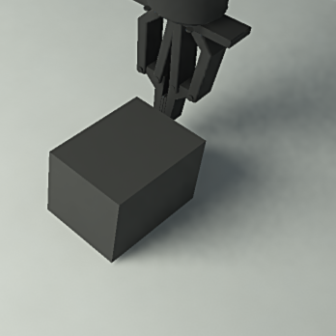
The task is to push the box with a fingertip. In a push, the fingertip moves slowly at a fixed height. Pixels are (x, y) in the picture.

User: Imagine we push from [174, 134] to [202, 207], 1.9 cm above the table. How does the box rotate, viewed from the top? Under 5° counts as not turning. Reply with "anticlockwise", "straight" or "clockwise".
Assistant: clockwise
